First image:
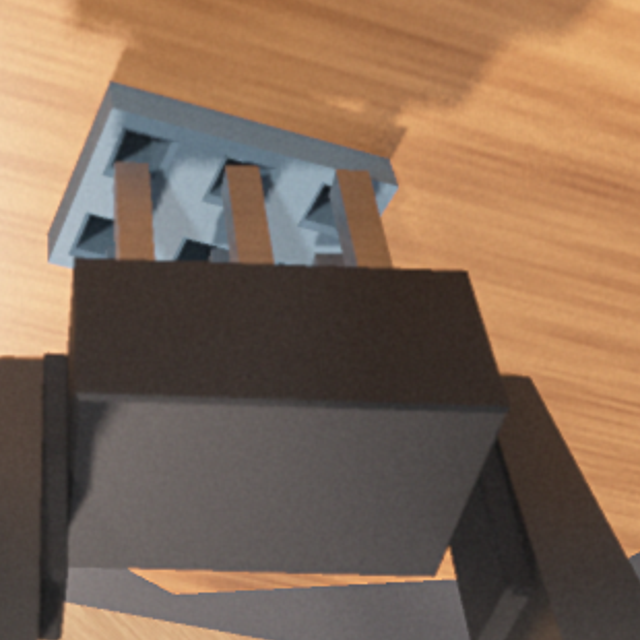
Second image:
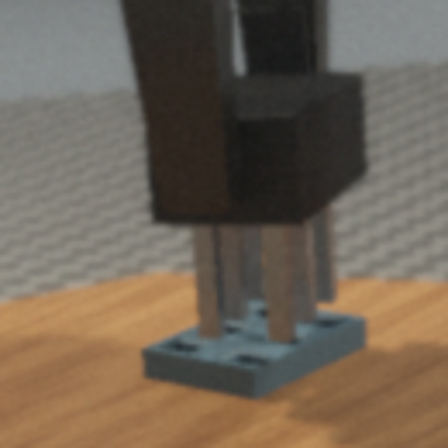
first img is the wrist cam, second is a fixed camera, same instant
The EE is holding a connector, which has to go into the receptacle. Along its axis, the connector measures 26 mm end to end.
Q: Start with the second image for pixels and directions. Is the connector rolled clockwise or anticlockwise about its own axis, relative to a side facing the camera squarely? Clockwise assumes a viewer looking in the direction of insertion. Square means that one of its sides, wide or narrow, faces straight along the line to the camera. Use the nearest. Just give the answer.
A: clockwise
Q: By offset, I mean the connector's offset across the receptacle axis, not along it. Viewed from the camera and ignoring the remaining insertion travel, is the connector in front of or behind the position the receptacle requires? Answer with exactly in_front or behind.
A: in_front
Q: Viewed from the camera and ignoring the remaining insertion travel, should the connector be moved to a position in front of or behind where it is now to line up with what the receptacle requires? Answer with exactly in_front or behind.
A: behind
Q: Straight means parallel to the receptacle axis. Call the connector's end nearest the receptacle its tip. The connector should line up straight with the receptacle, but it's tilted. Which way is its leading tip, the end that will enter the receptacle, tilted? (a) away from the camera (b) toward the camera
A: b
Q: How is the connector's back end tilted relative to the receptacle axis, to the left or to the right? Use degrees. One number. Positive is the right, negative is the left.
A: -2
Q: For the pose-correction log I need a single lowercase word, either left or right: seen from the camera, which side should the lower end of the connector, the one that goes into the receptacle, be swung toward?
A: left
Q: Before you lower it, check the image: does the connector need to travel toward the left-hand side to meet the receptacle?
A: Yes
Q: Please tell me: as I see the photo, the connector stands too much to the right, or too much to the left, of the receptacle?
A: Too much to the right
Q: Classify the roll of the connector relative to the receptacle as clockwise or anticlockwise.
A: anticlockwise
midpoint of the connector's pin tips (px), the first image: [232, 221]
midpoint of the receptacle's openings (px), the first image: [219, 225]
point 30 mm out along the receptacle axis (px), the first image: [270, 528]
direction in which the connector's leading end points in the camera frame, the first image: [0.01, -0.73, 0.69]
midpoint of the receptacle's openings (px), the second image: [255, 332]
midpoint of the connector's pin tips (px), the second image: [270, 318]
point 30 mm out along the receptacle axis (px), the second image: [249, 75]
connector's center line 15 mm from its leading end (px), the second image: [261, 190]
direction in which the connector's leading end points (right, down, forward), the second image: [0.11, 0.97, 0.23]
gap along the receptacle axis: 2.0 mm
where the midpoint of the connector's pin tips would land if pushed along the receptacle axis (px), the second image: [270, 335]
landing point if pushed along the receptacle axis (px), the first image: [229, 205]
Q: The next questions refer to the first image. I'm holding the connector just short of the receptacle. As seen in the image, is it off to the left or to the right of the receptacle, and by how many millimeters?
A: To the right, 1.0 mm
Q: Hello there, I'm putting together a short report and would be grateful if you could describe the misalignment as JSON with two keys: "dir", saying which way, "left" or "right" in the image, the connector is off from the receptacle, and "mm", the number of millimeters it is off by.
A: {"dir": "right", "mm": 1.0}
